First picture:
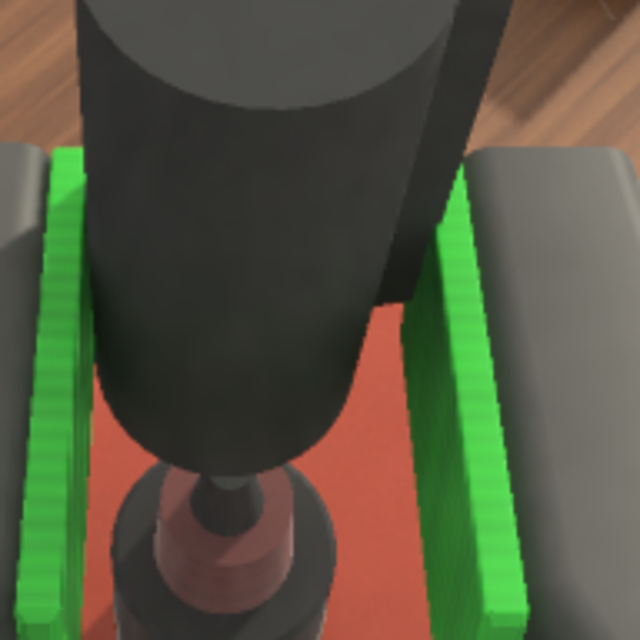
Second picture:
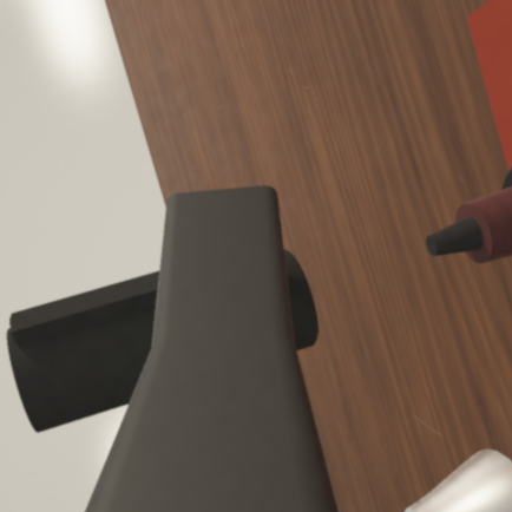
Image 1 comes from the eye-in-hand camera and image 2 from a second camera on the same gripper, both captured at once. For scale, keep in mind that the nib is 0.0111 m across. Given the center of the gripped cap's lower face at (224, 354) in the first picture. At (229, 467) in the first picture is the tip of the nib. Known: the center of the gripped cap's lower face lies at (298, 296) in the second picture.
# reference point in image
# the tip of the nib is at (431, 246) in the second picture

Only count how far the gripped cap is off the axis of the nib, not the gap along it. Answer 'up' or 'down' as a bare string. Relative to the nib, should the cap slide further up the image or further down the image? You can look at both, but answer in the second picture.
up
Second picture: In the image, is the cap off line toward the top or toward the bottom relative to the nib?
Toward the bottom
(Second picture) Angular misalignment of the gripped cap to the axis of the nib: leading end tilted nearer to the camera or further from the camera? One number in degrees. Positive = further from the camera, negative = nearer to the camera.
1
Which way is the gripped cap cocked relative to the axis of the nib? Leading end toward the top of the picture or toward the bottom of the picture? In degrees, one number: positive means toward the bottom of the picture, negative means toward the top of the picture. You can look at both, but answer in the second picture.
0
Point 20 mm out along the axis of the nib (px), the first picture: (238, 355)
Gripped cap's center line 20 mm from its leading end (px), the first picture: (241, 201)
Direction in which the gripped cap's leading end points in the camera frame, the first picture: [-0.02, 0.46, 0.89]
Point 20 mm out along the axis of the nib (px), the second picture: (313, 281)
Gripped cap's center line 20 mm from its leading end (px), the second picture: (173, 334)
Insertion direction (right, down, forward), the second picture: [0.95, -0.28, 0.13]
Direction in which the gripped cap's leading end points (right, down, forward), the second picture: [0.95, -0.28, 0.15]
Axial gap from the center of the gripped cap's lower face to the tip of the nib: 23.2 mm
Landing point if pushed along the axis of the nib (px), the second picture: (434, 255)
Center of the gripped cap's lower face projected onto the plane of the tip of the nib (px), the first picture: (217, 484)
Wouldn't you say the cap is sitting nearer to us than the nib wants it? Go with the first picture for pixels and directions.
Yes
